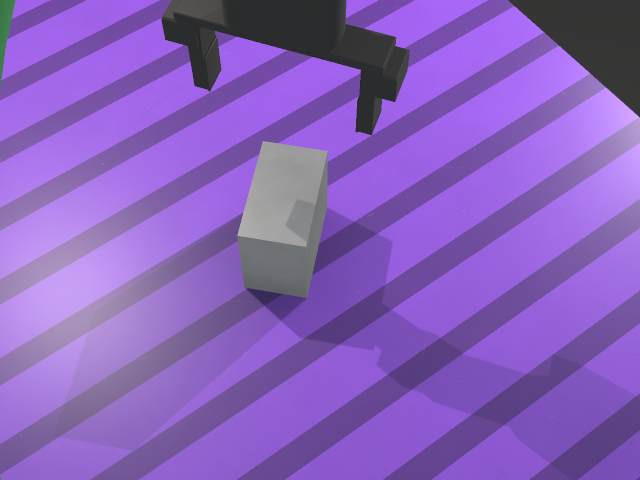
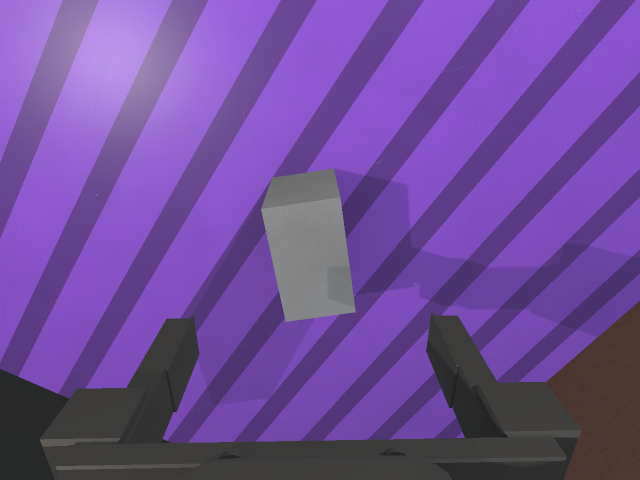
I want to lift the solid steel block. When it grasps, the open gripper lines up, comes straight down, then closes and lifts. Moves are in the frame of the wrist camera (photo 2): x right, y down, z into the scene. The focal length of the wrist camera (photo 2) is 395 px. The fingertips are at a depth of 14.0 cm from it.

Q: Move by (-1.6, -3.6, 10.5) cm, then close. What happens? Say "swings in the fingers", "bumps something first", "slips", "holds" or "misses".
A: holds

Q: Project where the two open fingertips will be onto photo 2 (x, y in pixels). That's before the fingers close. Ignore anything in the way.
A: (223, 236) and (355, 235)

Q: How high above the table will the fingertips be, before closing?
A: 2.7 cm
